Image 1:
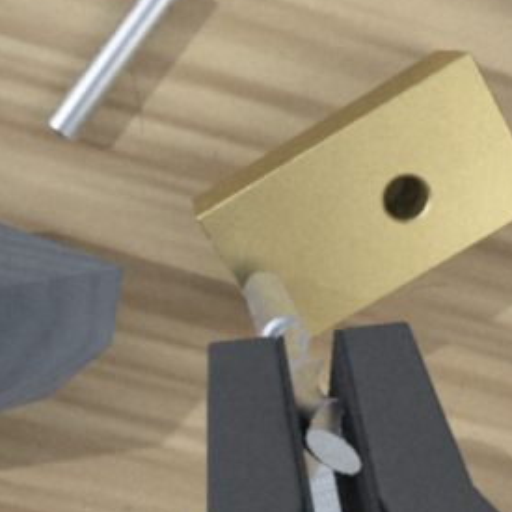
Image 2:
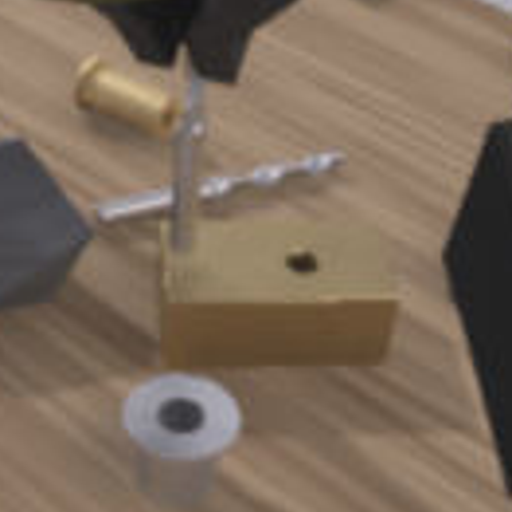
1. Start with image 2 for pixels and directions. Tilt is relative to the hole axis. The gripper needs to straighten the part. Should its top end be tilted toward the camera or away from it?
toward

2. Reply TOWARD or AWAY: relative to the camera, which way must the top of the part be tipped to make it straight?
TOWARD

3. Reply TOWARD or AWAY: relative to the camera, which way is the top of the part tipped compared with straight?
AWAY

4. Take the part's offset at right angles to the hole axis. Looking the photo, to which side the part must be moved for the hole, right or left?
Right
